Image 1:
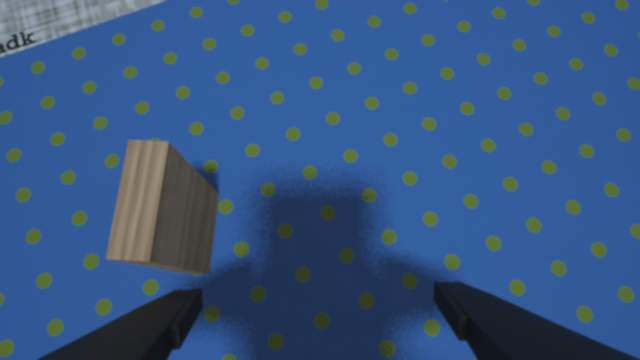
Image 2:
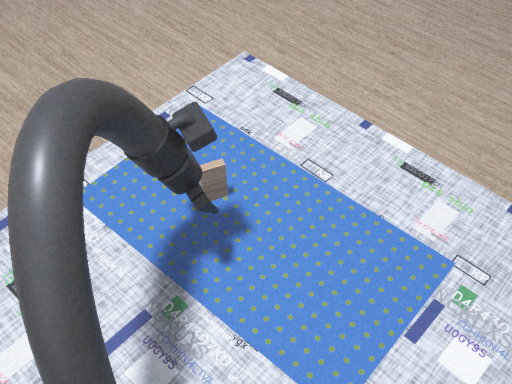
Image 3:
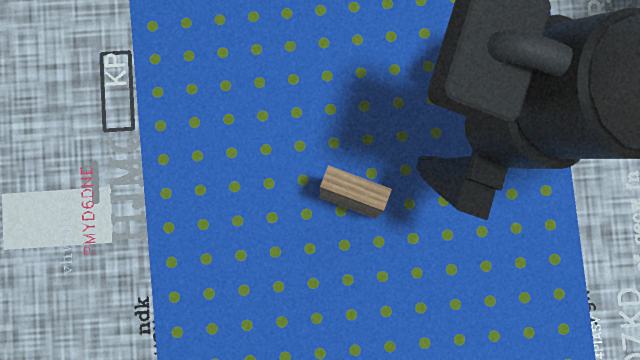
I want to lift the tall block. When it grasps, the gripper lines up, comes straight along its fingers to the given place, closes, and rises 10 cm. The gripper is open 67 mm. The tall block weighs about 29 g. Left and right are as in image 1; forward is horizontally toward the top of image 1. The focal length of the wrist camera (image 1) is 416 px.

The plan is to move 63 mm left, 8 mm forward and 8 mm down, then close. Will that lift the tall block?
No

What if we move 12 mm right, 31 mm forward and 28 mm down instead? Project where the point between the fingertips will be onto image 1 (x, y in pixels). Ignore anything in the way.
[349, 209]

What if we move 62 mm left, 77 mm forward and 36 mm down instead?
[172, 107]

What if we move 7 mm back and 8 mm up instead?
[318, 321]

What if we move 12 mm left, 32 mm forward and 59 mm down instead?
[291, 221]
